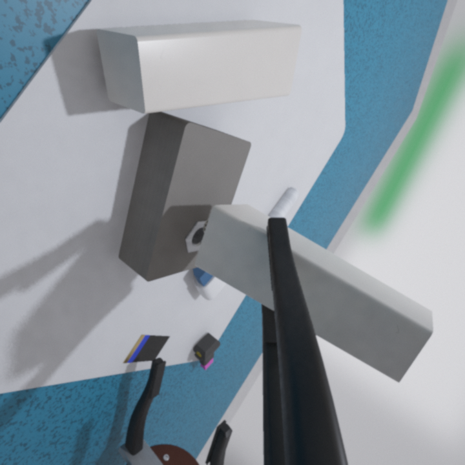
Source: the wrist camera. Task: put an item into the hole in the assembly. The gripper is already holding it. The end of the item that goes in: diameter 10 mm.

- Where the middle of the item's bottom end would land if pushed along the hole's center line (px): (198, 219)
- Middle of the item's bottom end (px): (208, 225)
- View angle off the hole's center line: 57 degrees
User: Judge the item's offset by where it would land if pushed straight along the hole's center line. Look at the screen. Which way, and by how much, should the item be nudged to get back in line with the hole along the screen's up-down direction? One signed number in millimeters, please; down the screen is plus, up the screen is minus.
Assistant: +8.3 mm
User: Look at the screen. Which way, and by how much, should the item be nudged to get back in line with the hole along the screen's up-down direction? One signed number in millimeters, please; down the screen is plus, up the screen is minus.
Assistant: +8.3 mm
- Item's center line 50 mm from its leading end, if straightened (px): (287, 270)
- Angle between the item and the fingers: 52 degrees
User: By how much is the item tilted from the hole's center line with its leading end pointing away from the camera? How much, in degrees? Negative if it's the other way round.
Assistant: 0
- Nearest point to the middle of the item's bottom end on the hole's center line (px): (209, 243)
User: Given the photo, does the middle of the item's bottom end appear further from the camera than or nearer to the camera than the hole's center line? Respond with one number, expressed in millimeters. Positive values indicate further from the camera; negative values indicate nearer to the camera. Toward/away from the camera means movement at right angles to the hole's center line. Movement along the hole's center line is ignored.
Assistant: -10.4
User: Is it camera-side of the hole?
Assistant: Yes.
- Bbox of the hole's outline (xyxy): [192, 228, 206, 245]
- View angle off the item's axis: 57 degrees
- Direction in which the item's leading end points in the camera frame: [-0.77, -0.43, 0.47]
